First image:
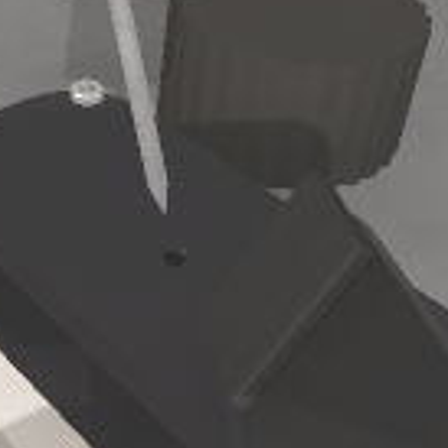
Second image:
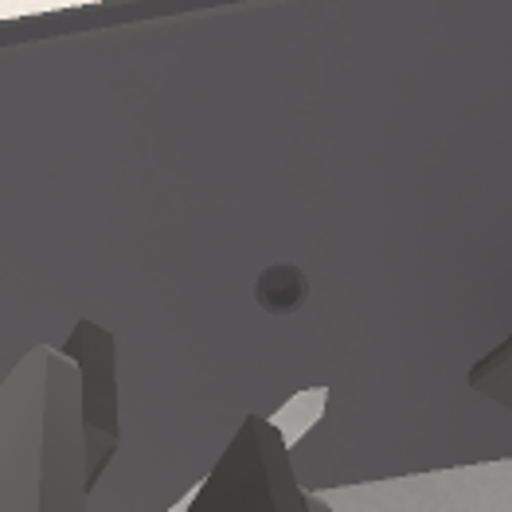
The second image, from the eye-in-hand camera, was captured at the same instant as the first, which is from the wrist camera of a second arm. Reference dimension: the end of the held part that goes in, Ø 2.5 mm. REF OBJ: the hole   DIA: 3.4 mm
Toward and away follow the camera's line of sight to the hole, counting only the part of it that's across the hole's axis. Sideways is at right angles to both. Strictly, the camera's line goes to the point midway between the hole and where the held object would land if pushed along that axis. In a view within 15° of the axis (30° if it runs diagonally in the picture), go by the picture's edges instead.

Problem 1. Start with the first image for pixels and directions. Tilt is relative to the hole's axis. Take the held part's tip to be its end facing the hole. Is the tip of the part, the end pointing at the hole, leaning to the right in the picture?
Yes

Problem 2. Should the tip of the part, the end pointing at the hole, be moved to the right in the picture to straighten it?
No

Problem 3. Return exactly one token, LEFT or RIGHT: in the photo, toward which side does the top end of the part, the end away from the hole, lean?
LEFT

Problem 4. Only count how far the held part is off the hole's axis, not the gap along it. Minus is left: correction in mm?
2 mm

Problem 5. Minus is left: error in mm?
-2 mm

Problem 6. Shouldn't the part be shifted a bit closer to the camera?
No

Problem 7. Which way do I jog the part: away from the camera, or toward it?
away

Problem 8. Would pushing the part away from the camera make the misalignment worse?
No

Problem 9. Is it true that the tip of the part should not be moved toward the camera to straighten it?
Yes

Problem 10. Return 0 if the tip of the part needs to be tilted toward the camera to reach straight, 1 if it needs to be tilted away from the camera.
1
